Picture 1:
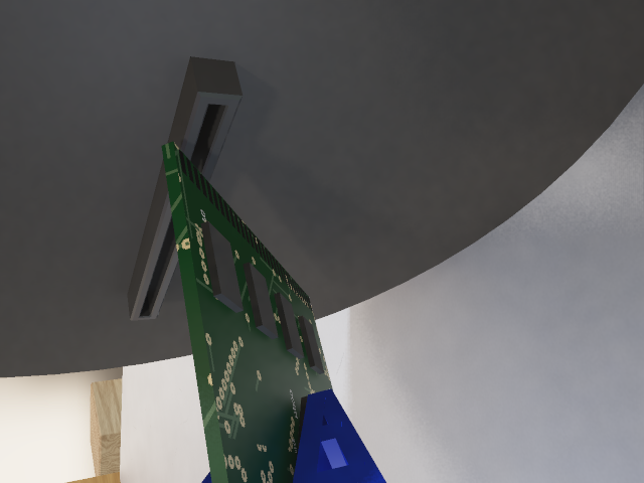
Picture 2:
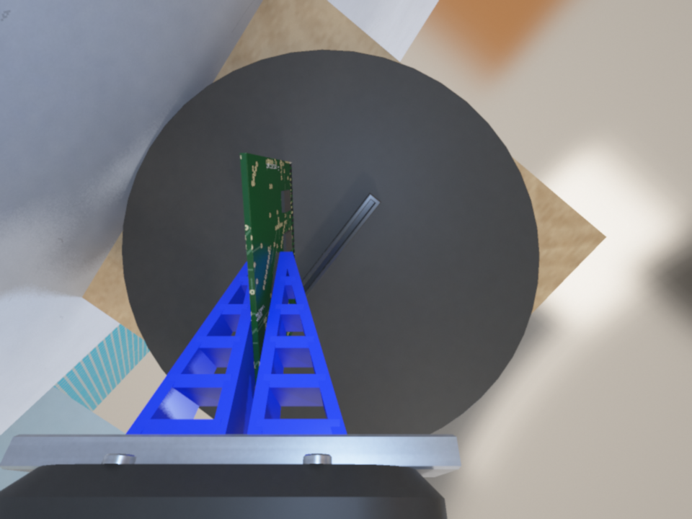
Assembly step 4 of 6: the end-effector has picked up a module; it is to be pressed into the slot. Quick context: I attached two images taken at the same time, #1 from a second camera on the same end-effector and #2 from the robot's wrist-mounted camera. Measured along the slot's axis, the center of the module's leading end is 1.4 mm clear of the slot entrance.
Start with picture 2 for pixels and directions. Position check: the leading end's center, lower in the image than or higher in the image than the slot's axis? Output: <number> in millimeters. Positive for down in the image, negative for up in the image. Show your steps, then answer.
Leading end at (292, 246), slot at (322, 265)
Gap along the axis ≈ 1.4 mm
Pushed straight in, it lands at (293, 245)
Its miss has a component of 19.6 px up in the image
Scale that way ≈ 2.47 px/mm
Offset = 19.6 / 2.47 = 7.9 mm
So: -7.9
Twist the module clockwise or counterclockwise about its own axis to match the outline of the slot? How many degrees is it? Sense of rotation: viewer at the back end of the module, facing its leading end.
clockwise, 38°
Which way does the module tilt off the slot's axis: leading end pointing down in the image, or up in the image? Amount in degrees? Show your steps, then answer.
Leading end at (292, 246)
50 mm back along its center line: (255, 284)
If it were straight, that would be at (254, 282)
The difference has a component of 2.0 px down in the image
At about 3.82 px/mm, that's 2.0 / 3.82 = 0.5 mm
Its back end leans asin(0.5 / 50) = 1° that way, so its leading end points up in the image
So: up, 1°
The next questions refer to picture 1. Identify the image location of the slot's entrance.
(171, 239)
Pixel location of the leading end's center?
(255, 241)
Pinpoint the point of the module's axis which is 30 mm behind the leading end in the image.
(294, 414)
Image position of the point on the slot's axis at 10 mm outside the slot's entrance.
(180, 294)
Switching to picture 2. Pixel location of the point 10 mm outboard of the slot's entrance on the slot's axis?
(320, 271)
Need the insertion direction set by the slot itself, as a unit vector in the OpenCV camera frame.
[0.05, -0.22, 0.97]
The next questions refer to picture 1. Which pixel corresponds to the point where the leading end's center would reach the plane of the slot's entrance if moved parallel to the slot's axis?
(254, 234)
